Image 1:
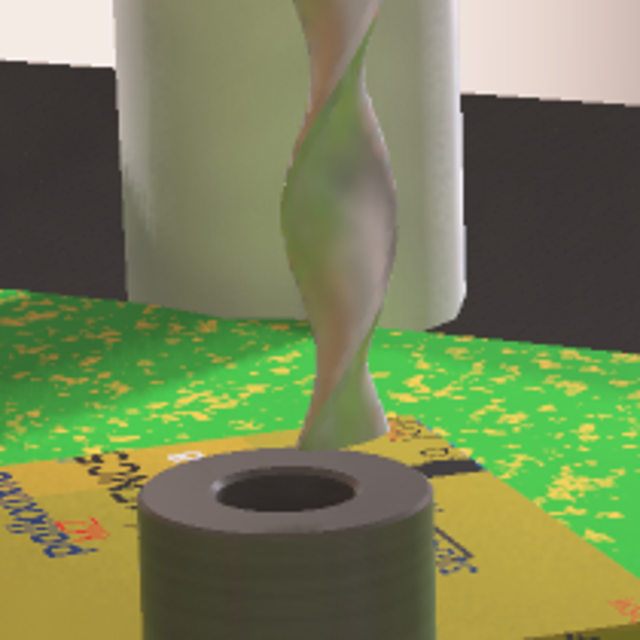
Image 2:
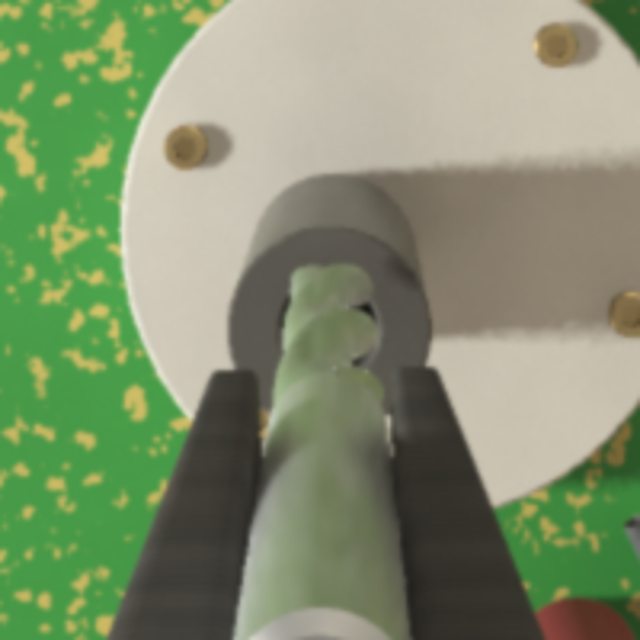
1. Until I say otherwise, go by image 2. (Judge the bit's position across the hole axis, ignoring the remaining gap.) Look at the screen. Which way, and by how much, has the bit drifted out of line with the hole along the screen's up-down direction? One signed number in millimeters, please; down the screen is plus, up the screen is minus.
-6 mm
